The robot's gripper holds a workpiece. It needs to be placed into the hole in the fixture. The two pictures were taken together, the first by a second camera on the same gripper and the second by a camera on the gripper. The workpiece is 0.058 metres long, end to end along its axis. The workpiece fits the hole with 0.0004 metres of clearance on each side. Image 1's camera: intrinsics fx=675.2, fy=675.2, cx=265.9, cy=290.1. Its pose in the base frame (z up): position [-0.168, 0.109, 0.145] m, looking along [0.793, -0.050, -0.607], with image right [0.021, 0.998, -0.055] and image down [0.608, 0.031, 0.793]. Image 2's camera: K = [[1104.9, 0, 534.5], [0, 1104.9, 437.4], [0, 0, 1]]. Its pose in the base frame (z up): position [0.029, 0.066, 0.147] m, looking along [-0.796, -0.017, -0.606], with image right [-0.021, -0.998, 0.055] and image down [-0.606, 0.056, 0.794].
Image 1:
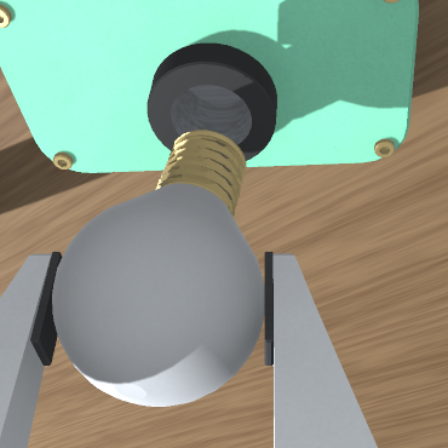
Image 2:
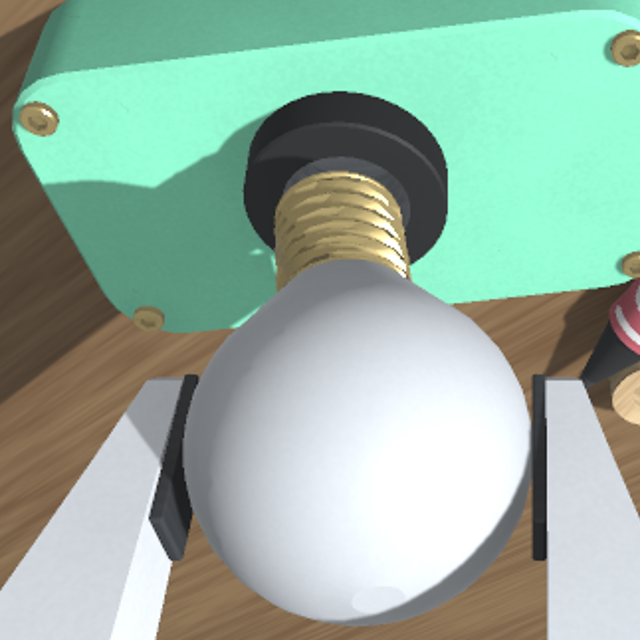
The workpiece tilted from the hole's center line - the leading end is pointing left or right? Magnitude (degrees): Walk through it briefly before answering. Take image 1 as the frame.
Leading end at (209, 158)
50 mm back along its center line: (144, 350)
If it were straight, that would be at (179, 354)
The difference has a component of 35.3 px left
At about 5.85 px/mm, that's 35.3 / 5.85 = 6.0 mm
Its rear end leans asin(6.0 / 50) = 7° that way, so its leading end points right
Answer: right, 7°

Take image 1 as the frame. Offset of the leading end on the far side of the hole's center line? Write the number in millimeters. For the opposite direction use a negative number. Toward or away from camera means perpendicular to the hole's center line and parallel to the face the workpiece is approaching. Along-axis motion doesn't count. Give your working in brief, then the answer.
Image 1: leading end at (209, 158), hole at (211, 119)
Image 2: leading end at (337, 218), hole at (346, 208)
Let g be the gap along the axis, d the offset away from image 1's camera, and s the offset to the right in image 1
s ≈ 1.0 mm
In image 1 it looks 8.3 mm out along the axis: 0.63 g + 0.78 d = 8.3
In image 2 it looks 1.5 mm out along the axis: 0.66 g - 0.75 d = 1.5
Solving: g = 7.5 mm, d = 4.6 mm
Answer: +4.6
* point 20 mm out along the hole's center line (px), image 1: (200, 182)
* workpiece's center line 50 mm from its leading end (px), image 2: (371, 534)
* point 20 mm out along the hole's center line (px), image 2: (339, 311)
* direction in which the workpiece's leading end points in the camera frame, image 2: [-0.18, -0.78, 0.60]
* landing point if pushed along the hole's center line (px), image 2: (340, 181)
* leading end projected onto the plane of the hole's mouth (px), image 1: (213, 136)

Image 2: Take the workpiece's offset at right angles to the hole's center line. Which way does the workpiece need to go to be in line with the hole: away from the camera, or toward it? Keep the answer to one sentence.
It needs to go away from the camera.

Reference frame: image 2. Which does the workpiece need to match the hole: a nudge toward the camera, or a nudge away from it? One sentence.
It needs a nudge away from the camera.
